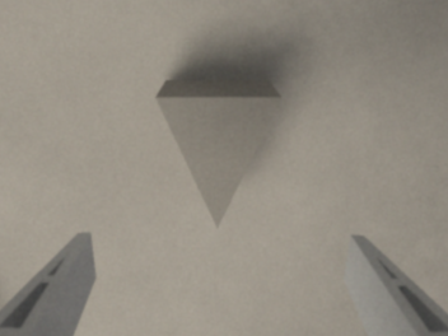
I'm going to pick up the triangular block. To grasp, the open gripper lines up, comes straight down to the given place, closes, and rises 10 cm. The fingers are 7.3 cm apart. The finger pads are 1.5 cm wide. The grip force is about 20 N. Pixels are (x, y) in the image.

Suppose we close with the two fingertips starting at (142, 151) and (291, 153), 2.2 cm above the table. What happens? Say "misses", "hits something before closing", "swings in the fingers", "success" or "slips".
success
